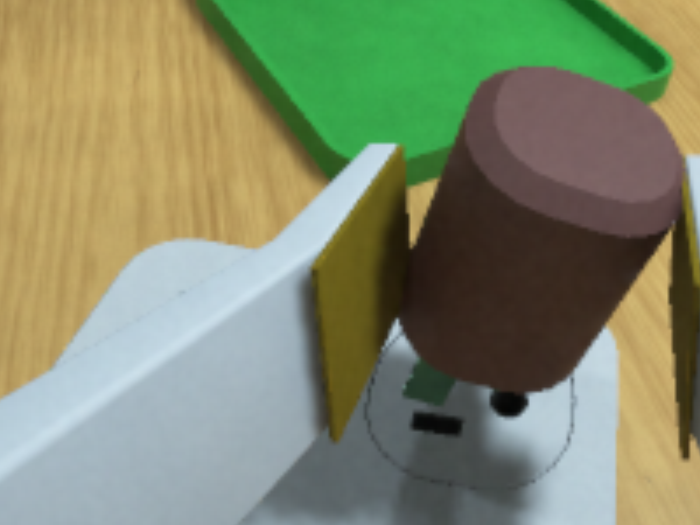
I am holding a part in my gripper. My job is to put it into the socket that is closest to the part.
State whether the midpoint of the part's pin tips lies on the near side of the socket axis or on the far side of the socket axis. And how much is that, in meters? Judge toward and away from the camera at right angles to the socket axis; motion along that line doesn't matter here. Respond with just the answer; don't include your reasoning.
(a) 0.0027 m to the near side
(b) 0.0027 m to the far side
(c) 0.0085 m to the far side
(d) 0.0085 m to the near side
a

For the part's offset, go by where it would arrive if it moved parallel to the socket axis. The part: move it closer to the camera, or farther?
Farther

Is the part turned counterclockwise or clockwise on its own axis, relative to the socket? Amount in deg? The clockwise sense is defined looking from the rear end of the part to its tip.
0°

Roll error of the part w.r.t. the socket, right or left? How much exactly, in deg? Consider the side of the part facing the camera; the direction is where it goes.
0°

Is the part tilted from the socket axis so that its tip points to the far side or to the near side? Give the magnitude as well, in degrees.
Far side, 3°

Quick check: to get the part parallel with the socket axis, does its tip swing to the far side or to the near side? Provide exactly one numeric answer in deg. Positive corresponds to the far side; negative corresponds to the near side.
-3

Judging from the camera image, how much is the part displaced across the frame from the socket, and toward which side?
2.8 mm toward the left

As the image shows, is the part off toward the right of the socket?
No

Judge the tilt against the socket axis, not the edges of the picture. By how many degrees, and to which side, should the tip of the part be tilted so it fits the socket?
9° to the right
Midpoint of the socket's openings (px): [474, 394]
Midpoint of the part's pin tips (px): [462, 370]
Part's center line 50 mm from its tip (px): [574, 156]
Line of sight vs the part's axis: 34°
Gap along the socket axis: 0.0097 m
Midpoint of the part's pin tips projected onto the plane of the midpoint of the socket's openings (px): [454, 405]
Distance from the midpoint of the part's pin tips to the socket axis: 0.0039 m
